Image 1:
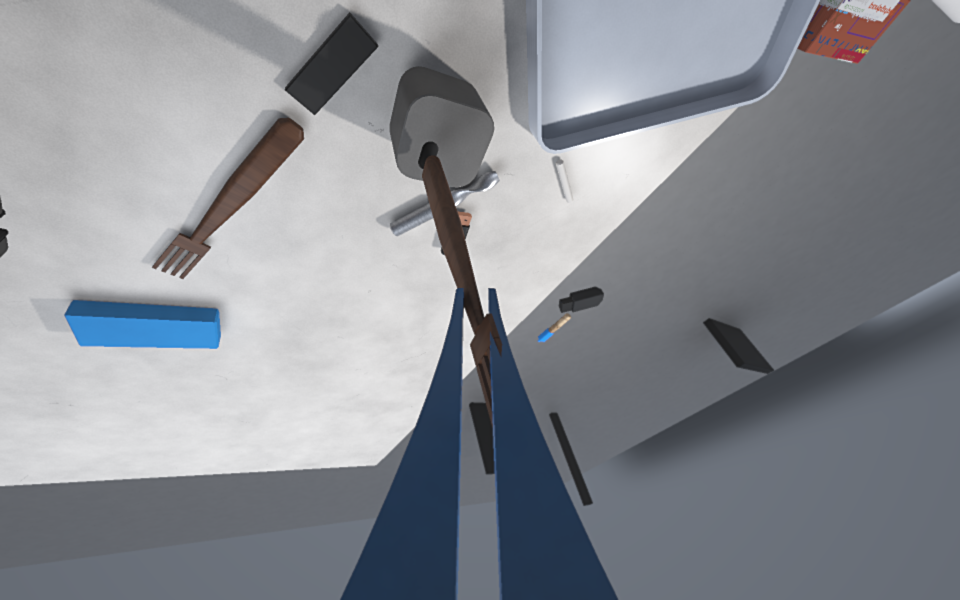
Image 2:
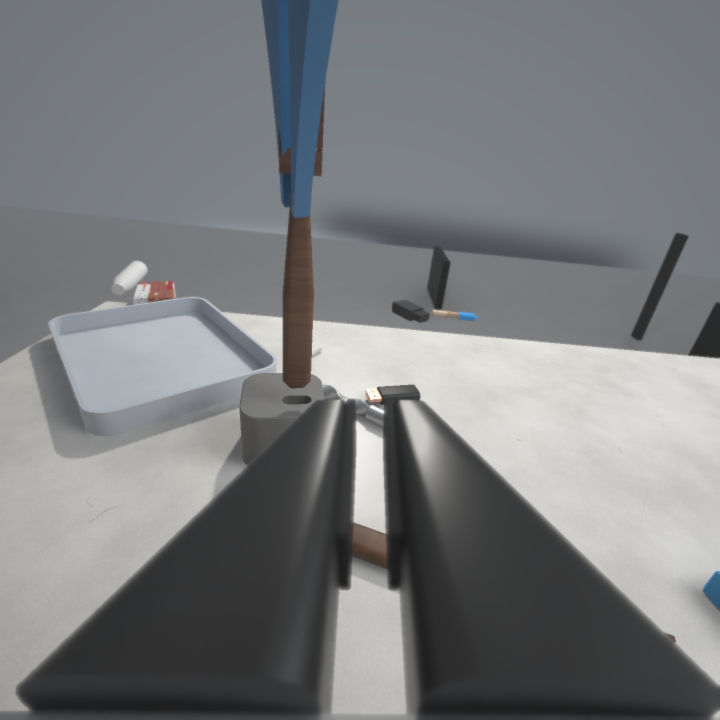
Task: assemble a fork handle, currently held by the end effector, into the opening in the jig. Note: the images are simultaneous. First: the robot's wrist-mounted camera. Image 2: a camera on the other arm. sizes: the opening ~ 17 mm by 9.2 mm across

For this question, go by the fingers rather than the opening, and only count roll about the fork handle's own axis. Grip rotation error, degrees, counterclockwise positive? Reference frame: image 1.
-20°
